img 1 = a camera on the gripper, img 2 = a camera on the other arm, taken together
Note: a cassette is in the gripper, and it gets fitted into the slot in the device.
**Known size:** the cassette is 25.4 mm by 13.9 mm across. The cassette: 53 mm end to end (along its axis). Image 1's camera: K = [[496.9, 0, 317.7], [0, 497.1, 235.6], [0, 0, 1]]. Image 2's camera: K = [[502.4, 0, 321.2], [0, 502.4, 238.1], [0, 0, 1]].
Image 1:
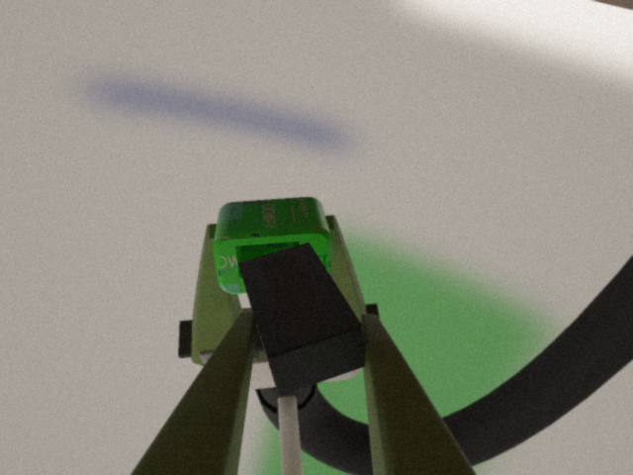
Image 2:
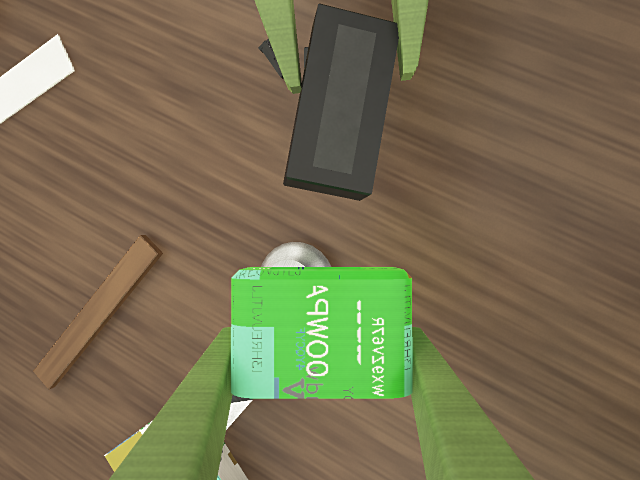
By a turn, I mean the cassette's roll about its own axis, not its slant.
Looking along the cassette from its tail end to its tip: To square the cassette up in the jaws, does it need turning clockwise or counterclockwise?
clockwise
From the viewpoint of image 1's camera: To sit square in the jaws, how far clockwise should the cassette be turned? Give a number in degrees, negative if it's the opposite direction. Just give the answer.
12
